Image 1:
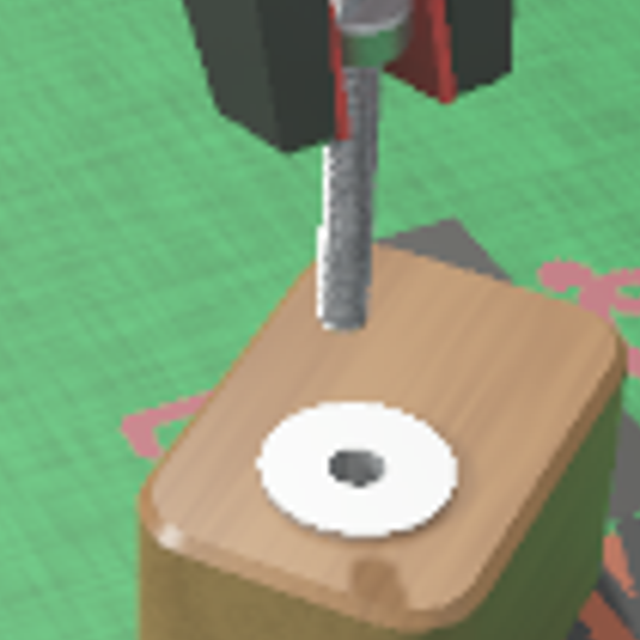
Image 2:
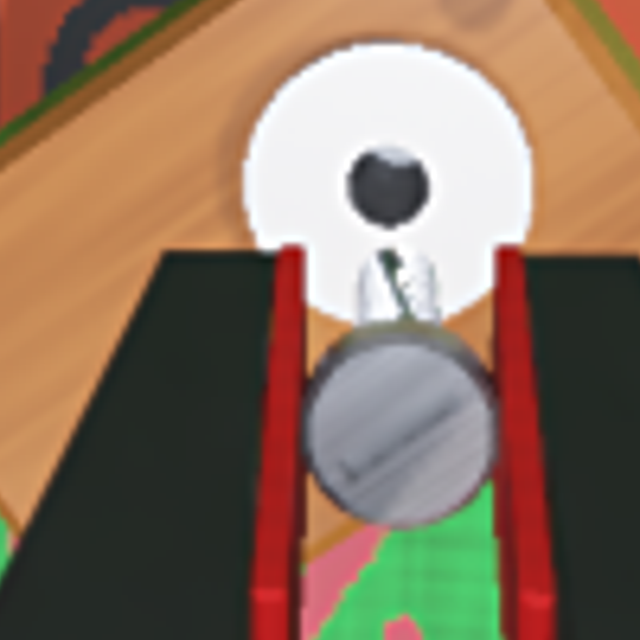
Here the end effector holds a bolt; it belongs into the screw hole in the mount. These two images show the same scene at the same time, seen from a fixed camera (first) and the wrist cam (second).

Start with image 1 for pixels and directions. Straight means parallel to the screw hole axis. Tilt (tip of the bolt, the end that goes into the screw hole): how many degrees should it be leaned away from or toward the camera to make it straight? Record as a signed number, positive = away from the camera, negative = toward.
-3.5°
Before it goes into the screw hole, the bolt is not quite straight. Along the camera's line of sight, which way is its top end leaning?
Toward the camera
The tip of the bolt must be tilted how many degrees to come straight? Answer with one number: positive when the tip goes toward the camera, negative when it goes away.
+3.5°
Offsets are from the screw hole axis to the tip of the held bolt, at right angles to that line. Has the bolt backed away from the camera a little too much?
Yes
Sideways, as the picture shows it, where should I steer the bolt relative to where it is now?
Further right
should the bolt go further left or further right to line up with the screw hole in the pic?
further right
